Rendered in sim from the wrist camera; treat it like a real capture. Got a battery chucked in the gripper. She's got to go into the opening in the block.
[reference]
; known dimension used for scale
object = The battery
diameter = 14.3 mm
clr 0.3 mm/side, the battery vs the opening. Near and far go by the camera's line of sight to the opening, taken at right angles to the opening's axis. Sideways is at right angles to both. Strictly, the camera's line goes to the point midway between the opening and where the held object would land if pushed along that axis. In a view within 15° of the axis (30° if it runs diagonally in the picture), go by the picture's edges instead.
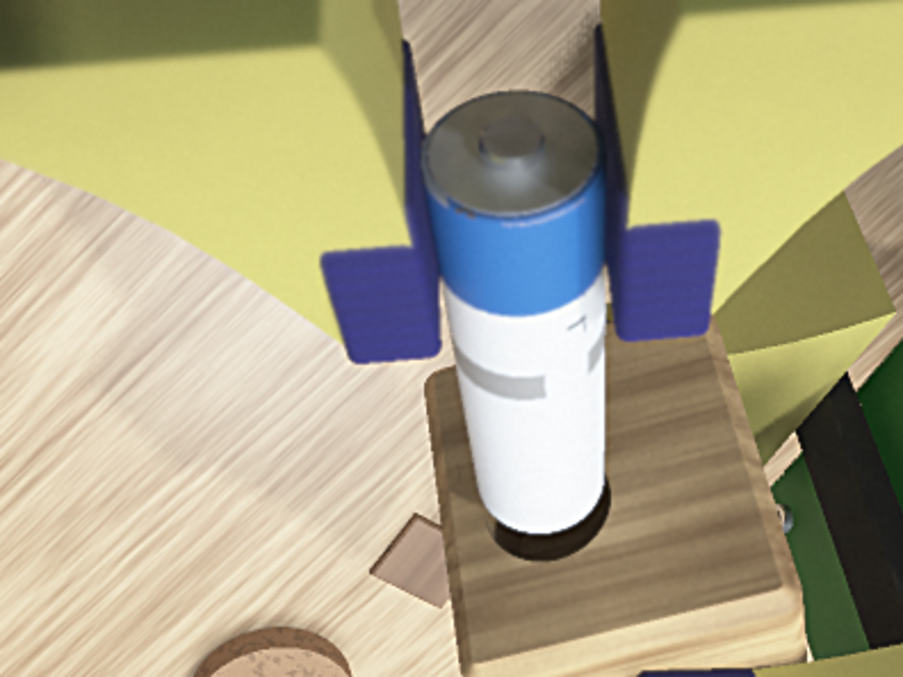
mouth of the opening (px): [547, 502]
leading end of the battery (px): [540, 478]
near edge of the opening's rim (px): [572, 554]
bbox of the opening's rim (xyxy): [484, 446, 611, 561]
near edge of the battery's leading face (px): [564, 529]
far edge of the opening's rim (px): [523, 453]
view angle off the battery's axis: 30 deg
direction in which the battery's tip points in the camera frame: [0.04, 0.53, 0.85]
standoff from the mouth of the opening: 2.8 mm
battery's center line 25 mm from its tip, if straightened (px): [481, 352]
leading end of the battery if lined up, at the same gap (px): [541, 491]
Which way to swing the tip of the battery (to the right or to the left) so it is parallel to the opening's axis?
right
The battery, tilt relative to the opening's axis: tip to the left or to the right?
left
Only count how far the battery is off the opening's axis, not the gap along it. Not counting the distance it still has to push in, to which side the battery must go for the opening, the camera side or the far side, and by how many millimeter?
To the camera side, 1.6 mm.
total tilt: 11 deg
